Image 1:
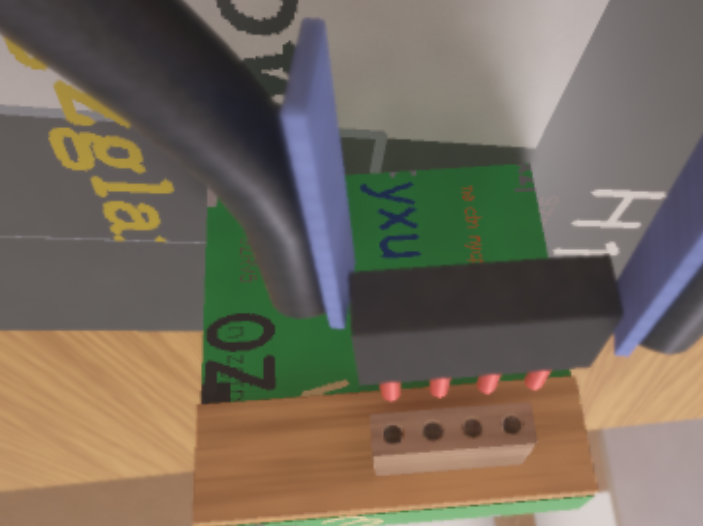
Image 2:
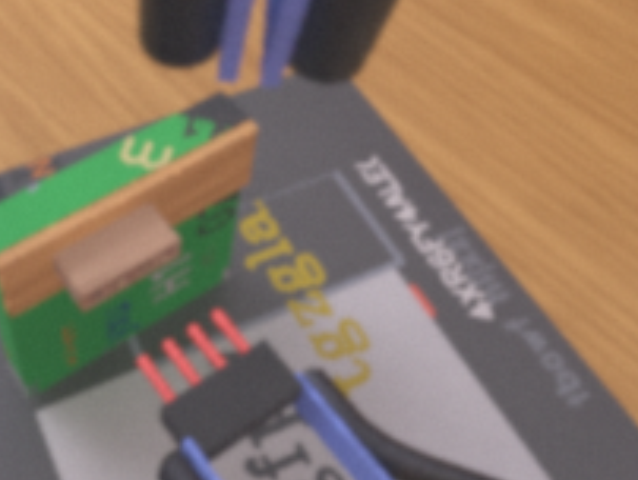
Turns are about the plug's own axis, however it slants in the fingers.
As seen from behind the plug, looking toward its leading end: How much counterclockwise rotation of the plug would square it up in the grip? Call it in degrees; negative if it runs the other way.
-11

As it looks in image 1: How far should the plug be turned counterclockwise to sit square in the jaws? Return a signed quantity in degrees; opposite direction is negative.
-11

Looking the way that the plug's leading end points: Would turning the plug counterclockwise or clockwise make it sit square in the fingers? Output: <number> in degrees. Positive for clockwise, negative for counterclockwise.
11

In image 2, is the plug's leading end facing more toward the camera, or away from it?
Away

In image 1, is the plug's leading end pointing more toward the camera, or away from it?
Away
